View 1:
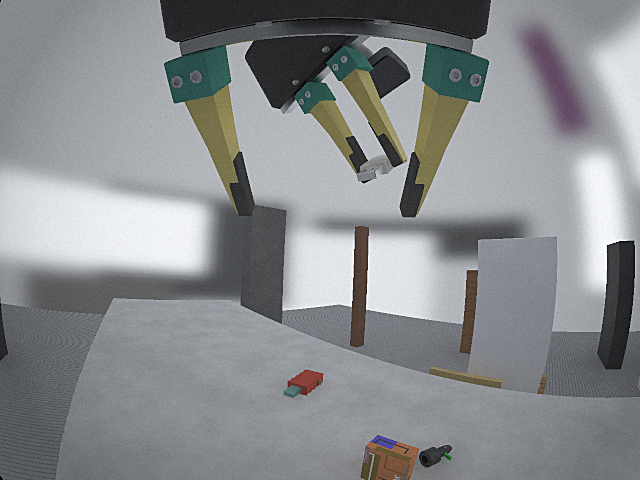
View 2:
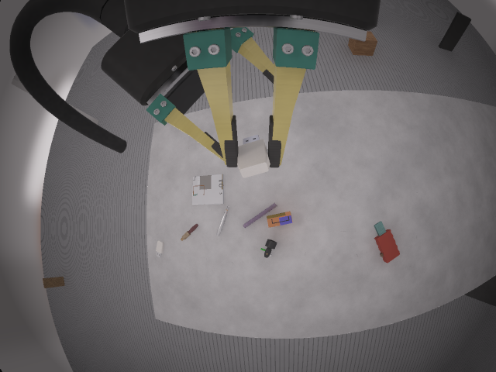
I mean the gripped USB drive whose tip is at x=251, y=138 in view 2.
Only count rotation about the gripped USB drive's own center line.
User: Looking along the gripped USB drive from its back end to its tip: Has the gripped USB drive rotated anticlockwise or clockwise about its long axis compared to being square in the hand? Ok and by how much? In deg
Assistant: anticlockwise, 17 degrees

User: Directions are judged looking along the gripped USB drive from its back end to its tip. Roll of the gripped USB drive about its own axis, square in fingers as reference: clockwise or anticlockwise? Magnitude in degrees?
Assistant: anticlockwise, 17 degrees

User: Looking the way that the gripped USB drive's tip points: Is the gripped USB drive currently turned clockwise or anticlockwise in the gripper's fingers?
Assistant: anticlockwise
